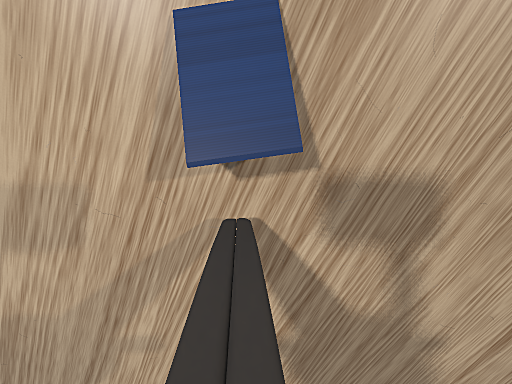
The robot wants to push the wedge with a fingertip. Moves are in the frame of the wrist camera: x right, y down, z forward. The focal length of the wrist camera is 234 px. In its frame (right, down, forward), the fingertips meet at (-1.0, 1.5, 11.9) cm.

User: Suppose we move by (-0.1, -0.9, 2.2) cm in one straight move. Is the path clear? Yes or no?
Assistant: No
